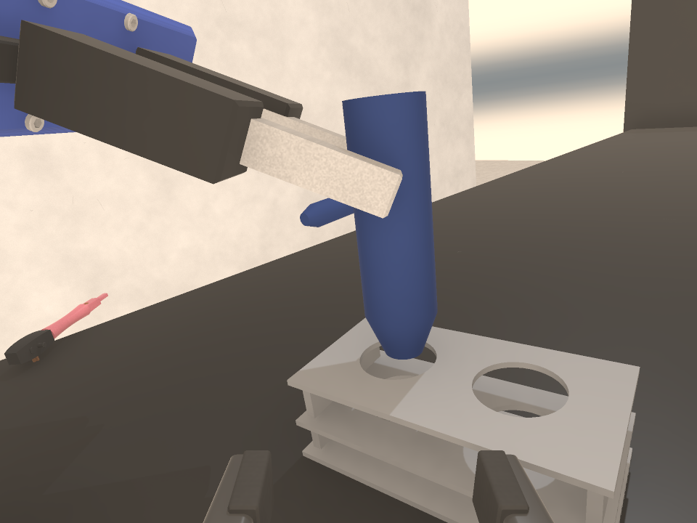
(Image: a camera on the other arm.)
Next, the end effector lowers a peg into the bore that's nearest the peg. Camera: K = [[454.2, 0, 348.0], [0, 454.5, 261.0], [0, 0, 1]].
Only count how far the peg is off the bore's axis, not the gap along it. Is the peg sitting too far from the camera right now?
Yes
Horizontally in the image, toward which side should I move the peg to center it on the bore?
The left.
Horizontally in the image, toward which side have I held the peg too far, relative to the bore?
The right.
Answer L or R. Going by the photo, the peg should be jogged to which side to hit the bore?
L
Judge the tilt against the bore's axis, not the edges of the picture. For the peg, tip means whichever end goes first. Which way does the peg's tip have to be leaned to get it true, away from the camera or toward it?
Away
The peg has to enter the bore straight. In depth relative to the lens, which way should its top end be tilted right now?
Toward the lens
